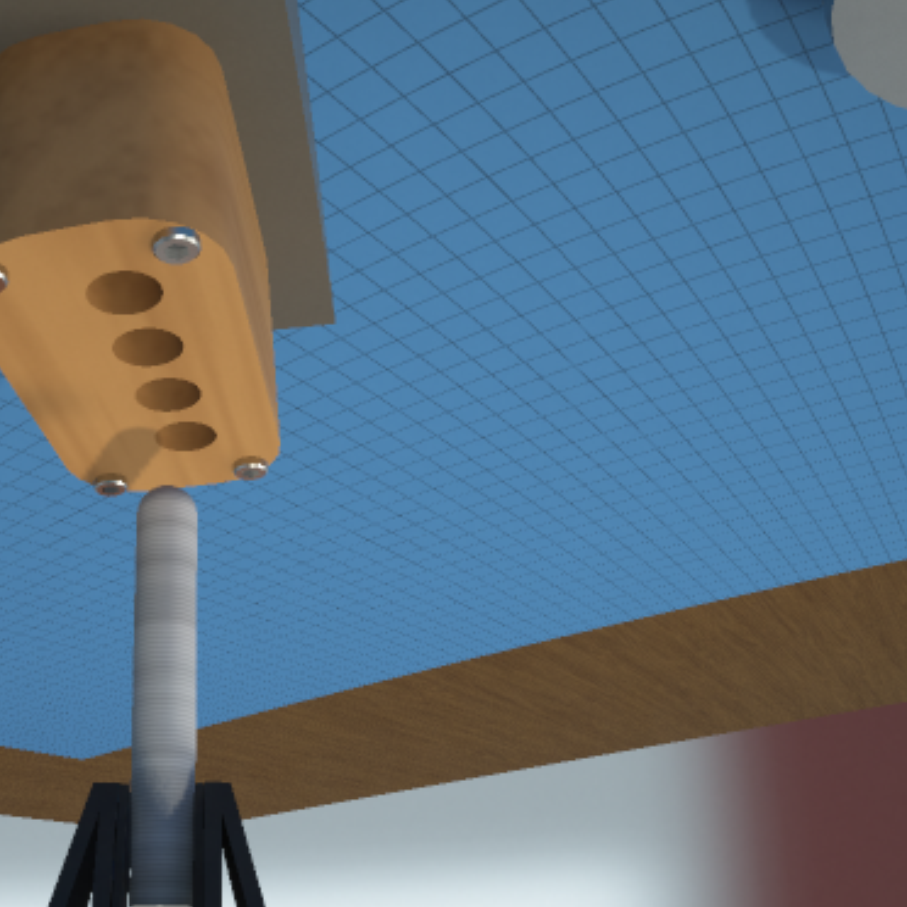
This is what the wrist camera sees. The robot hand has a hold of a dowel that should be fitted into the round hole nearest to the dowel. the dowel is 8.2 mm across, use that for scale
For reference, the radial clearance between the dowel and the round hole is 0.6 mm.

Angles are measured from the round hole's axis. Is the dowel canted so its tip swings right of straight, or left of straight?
Right

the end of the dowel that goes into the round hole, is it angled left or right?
right

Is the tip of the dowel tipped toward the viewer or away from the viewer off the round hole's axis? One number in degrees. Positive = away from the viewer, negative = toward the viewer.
0

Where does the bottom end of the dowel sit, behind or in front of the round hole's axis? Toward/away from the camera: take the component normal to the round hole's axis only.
behind

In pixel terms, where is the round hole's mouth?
(168, 395)

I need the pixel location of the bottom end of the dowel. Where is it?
(167, 488)

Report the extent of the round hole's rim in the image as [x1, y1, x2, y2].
[135, 378, 201, 411]

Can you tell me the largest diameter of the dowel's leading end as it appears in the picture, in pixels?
27

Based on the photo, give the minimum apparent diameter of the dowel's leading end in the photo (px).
12

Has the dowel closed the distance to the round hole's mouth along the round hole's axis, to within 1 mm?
no

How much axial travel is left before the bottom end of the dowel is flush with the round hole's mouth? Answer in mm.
14.3 mm

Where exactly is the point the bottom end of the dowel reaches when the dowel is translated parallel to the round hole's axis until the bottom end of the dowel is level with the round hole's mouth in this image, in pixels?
(165, 400)

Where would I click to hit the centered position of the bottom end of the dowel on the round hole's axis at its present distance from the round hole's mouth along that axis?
(170, 484)
